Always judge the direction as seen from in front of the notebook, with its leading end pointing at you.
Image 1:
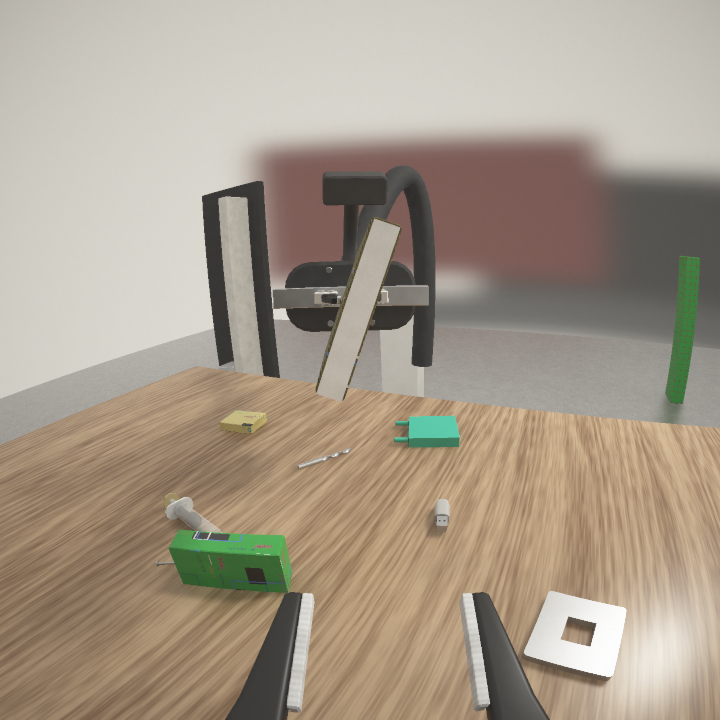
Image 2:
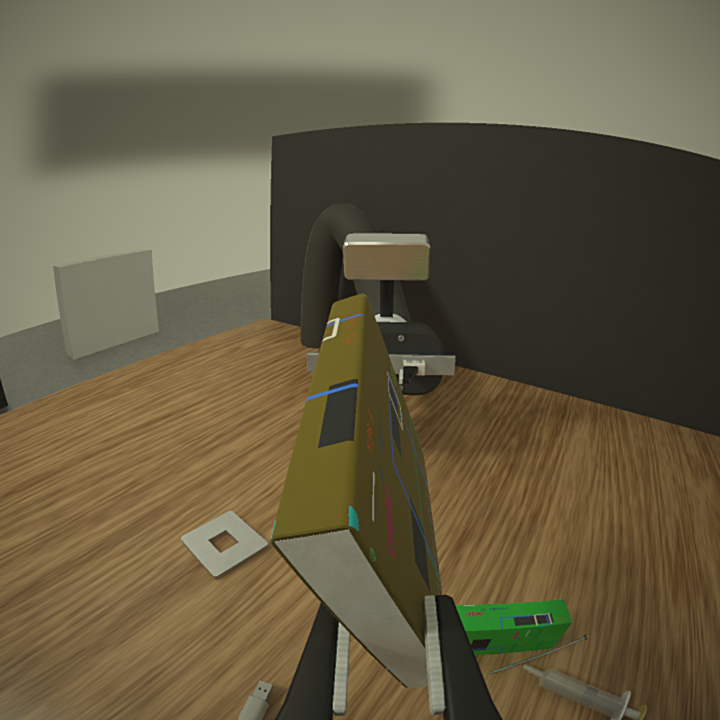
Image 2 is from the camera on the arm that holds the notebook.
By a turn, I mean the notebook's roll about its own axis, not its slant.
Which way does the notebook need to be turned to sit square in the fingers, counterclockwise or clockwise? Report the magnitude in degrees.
20° counterclockwise
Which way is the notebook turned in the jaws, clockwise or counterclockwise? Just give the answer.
clockwise
